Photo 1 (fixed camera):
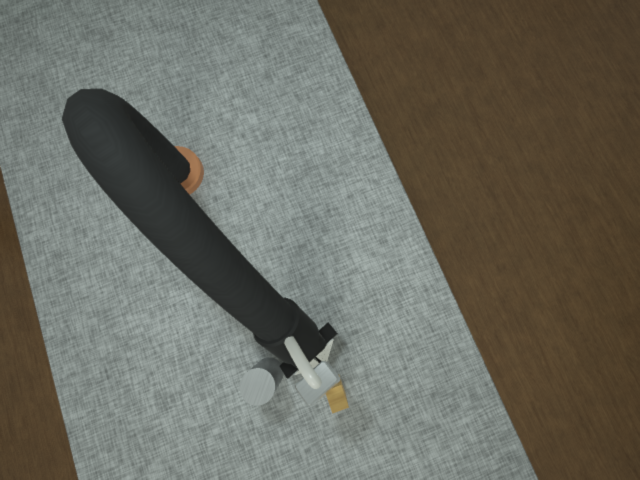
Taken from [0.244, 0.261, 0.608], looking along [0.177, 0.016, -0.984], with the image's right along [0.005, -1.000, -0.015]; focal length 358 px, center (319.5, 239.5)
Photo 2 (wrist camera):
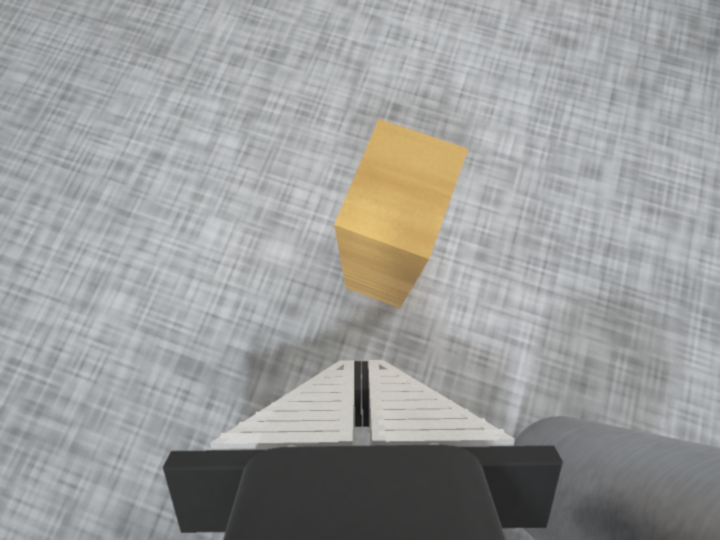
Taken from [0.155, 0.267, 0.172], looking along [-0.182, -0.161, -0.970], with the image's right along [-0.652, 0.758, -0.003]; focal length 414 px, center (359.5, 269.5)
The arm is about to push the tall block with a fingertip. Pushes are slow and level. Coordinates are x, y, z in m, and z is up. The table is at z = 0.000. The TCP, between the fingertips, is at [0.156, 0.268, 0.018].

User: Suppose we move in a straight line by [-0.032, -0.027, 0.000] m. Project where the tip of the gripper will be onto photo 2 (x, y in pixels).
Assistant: [363, 266]

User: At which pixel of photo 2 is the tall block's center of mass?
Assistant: [391, 235]

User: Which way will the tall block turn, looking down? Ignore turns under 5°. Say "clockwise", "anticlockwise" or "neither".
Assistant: clockwise
